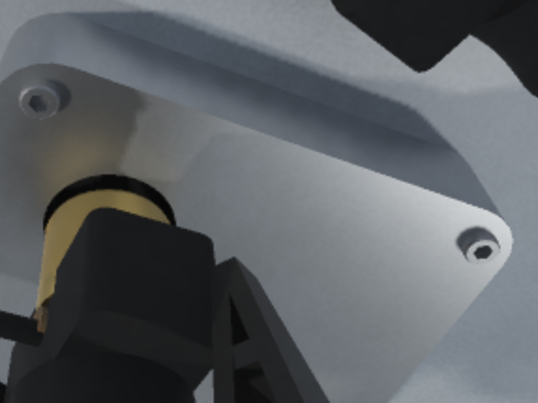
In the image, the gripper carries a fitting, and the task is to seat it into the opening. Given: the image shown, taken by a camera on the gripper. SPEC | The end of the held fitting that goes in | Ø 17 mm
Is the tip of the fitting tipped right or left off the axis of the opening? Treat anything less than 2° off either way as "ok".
ok
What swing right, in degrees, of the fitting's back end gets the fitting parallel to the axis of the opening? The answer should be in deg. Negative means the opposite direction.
0
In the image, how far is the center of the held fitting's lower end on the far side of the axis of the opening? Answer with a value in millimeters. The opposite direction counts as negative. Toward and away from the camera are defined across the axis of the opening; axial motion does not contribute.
0
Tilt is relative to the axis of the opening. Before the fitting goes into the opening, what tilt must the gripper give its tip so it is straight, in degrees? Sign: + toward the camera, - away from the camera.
-6°
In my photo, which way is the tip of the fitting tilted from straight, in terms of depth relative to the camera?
Toward the camera
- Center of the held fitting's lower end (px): [109, 231]
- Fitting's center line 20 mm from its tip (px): [104, 381]
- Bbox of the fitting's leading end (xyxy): [49, 189, 169, 270]
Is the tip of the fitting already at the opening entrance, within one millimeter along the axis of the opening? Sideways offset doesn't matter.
Yes
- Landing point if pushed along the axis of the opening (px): [109, 226]
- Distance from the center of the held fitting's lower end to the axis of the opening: 0 mm
